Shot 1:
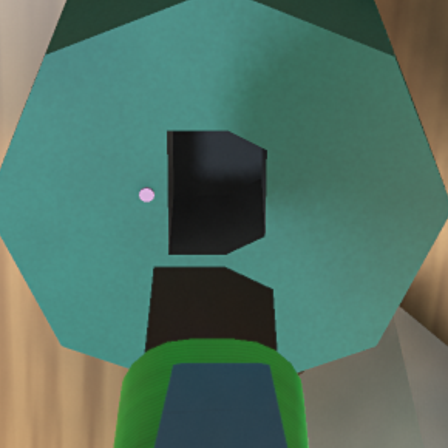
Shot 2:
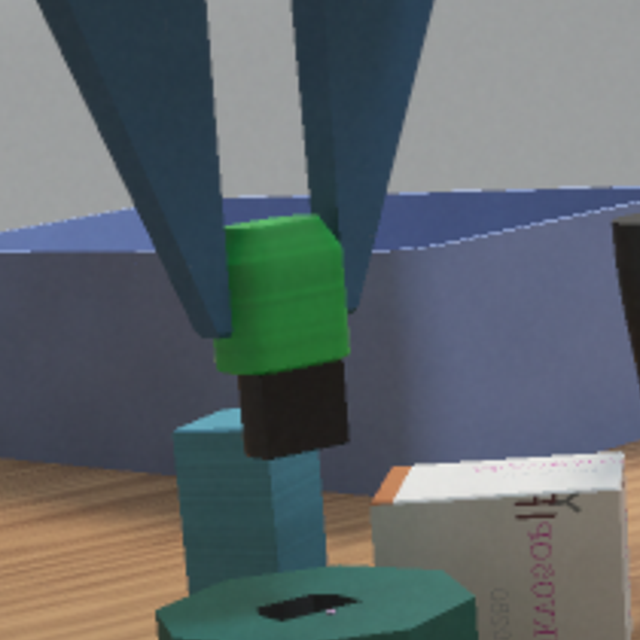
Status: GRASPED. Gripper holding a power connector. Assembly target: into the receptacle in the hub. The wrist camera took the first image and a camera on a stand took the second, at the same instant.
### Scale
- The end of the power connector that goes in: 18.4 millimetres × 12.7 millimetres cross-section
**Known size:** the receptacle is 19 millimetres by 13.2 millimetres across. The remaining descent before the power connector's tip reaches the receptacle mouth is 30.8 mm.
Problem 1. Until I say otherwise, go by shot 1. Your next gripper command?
It's lined up and straight, so slide it straight in.
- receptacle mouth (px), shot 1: (217, 193)
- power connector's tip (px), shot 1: (213, 338)
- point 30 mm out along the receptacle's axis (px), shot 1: (215, 332)
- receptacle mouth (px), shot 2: (303, 606)
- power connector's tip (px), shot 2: (290, 448)
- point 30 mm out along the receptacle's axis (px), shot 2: (290, 453)
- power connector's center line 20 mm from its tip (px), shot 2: (281, 343)
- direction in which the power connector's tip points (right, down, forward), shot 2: [0.11, 0.95, 0.30]
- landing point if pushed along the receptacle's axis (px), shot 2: (304, 606)
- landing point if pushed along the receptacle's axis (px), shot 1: (215, 194)
